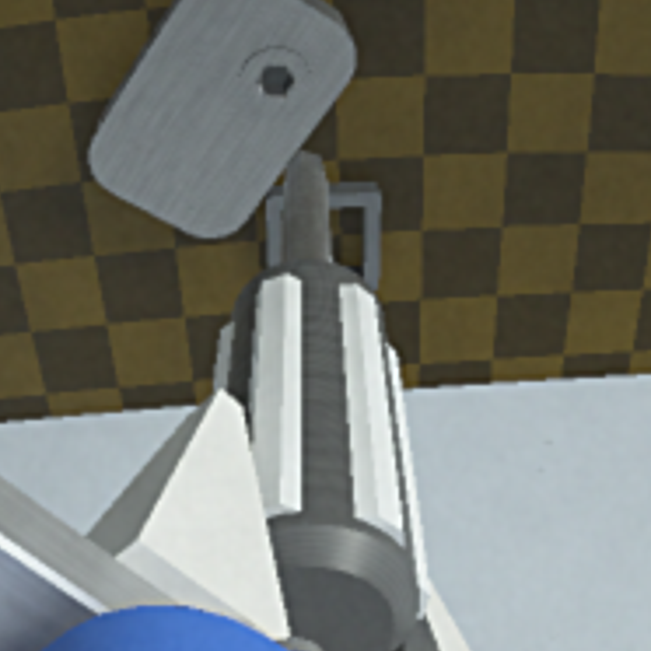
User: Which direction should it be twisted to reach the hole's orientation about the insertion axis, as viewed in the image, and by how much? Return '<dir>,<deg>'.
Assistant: counterclockwise,12

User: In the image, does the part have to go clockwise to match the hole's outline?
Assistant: No.

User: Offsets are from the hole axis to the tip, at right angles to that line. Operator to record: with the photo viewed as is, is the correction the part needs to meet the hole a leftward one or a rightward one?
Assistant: Leftward

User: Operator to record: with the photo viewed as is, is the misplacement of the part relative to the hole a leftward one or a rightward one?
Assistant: Rightward

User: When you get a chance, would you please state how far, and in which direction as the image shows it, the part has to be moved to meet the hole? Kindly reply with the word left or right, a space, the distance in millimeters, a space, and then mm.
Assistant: left 3.9 mm

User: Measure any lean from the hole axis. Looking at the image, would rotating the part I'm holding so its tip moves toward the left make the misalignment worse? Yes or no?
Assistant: No

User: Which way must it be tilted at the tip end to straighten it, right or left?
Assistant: left

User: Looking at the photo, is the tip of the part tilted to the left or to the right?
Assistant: To the right.

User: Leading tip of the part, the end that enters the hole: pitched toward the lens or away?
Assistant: Away

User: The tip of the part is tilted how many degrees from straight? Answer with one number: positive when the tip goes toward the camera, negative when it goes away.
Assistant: -3°

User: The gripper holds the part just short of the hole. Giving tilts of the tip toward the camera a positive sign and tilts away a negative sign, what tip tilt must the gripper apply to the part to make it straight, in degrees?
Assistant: +3°
